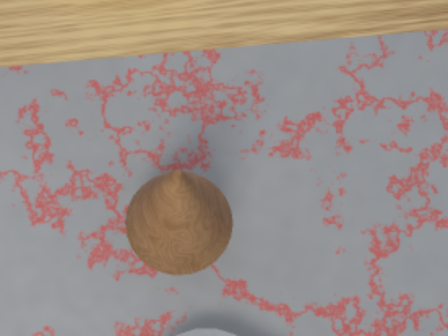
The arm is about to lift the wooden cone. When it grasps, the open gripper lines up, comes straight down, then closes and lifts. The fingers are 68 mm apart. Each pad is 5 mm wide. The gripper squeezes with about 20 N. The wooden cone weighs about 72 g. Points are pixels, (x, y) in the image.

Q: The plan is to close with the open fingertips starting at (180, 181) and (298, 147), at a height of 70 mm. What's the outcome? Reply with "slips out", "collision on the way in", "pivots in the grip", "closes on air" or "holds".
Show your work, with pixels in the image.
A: Way in: a finger hits the wooden cone at (180, 170).
Answer: collision on the way in
